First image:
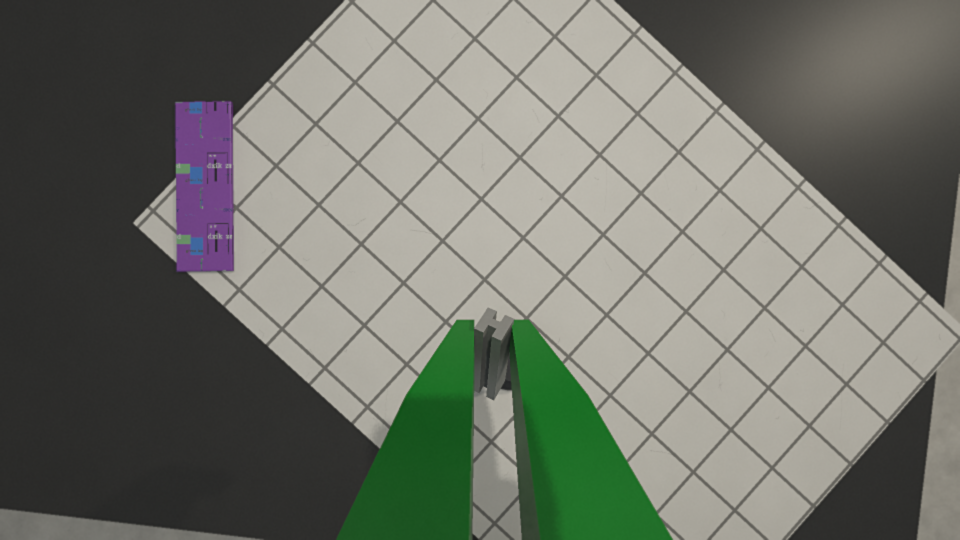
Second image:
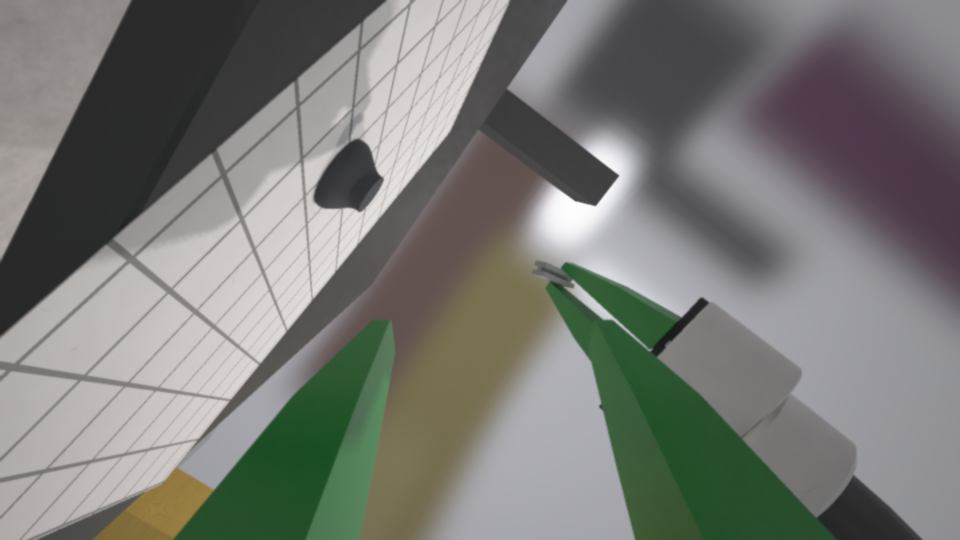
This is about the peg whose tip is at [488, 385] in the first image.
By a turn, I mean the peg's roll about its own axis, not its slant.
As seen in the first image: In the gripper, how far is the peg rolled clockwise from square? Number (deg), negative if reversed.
28

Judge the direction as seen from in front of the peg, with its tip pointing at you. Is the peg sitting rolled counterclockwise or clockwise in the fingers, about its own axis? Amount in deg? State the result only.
counterclockwise, 28°

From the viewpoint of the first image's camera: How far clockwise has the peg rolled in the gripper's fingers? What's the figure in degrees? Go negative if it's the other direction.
28
